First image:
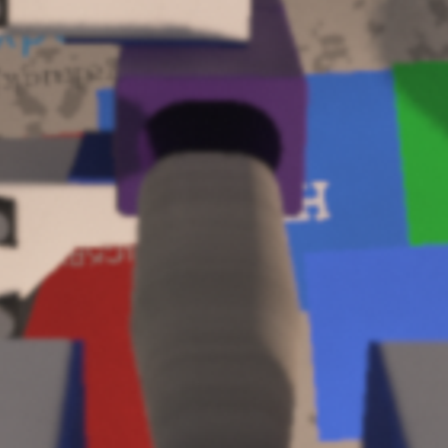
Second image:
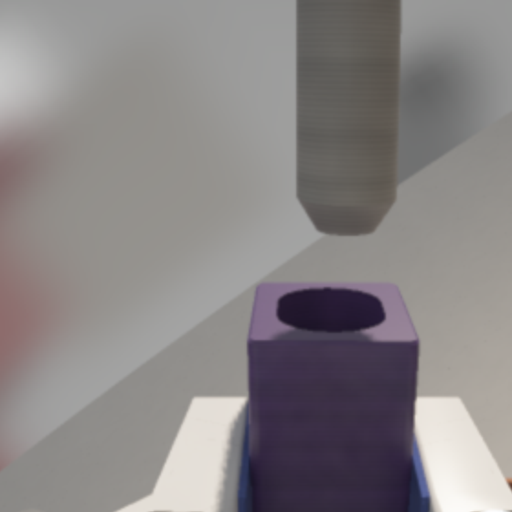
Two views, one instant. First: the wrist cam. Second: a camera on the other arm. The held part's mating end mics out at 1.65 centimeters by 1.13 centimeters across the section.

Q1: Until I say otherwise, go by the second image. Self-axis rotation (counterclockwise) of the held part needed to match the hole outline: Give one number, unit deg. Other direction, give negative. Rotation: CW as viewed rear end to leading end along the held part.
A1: 0

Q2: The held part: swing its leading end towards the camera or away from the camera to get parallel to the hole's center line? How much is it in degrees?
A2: 0°
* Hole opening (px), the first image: (210, 148)
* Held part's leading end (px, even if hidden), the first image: (208, 188)
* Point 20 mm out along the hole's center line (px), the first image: (214, 205)
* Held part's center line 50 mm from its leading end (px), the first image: (219, 385)
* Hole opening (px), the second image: (330, 308)
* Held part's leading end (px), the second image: (344, 226)
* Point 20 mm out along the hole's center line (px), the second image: (332, 142)
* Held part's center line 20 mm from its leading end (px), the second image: (347, 55)
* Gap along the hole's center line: 10.1 mm
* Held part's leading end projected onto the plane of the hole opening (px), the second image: (343, 309)
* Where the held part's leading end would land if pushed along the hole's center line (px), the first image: (206, 160)
